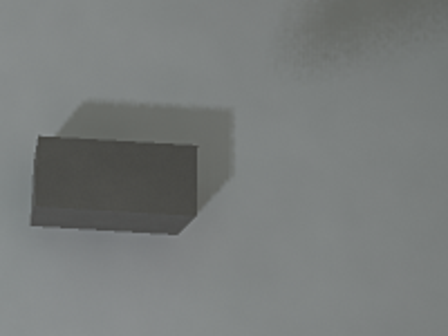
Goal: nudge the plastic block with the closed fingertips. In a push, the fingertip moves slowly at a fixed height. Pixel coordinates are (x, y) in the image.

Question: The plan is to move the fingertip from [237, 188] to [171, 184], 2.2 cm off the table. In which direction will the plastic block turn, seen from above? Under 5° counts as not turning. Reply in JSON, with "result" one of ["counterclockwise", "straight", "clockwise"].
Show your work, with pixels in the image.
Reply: In the image, it goes mostly left.
The center of mass is at [110, 187]. Projected to the push's height, it's at [113, 181].
The push's line passes through the center of mass.
Pushing left, through the center of mass, slides it with almost no turn.
Answer: {"result": "straight"}
